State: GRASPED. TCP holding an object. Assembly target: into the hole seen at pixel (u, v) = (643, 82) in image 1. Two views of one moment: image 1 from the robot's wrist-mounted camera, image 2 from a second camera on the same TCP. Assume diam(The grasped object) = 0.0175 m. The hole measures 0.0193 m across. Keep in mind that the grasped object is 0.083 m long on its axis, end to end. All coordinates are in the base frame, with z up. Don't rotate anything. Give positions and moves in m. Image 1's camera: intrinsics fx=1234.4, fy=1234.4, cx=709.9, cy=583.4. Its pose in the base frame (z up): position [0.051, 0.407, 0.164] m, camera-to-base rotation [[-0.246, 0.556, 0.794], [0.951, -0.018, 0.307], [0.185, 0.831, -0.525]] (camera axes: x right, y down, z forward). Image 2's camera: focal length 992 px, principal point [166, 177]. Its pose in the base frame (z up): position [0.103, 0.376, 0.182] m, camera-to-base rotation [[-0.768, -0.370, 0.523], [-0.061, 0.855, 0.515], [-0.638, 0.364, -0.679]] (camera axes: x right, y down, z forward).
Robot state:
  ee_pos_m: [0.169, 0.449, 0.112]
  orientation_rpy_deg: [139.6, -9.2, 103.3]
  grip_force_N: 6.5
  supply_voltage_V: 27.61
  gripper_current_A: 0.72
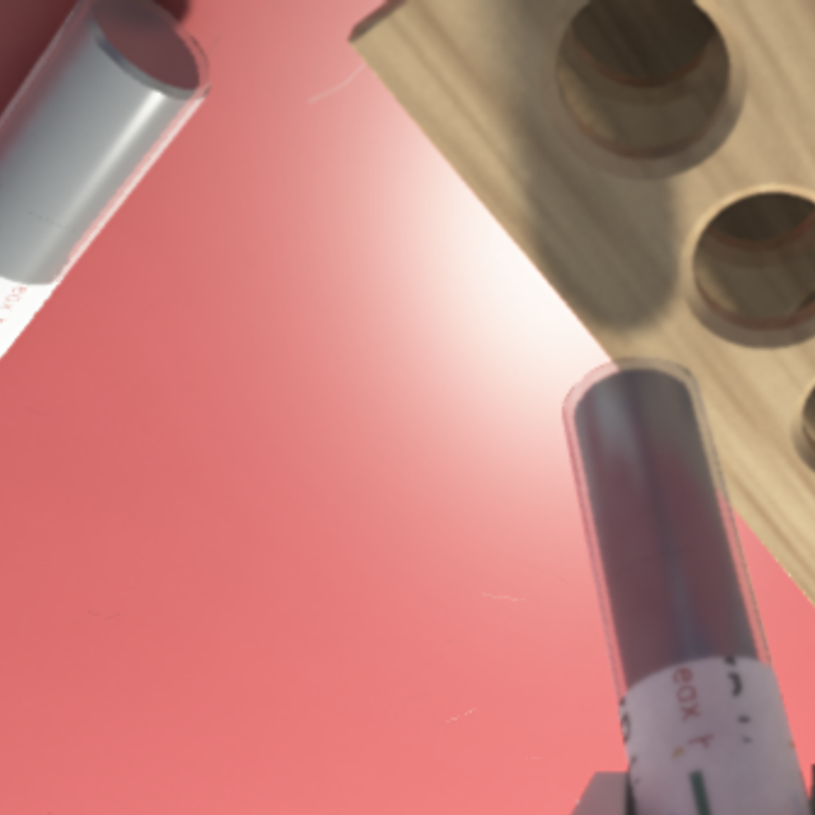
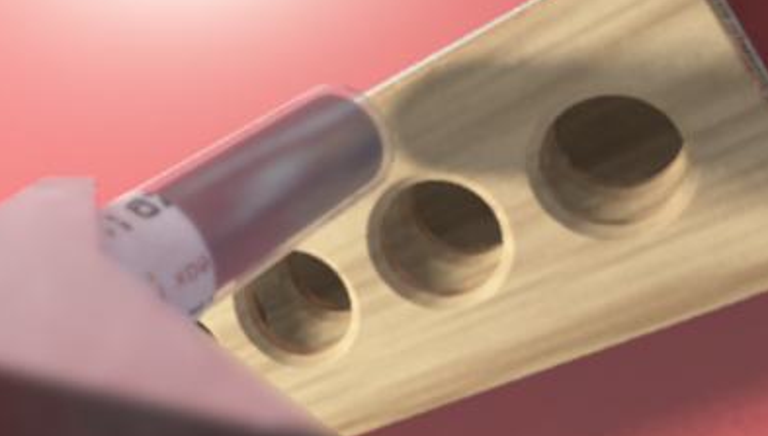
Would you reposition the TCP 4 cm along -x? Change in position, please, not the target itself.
[-0.040, 0.000, 0.000]
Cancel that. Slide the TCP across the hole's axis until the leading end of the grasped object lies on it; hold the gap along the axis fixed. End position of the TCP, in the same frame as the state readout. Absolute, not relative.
[0.134, 0.445, 0.104]
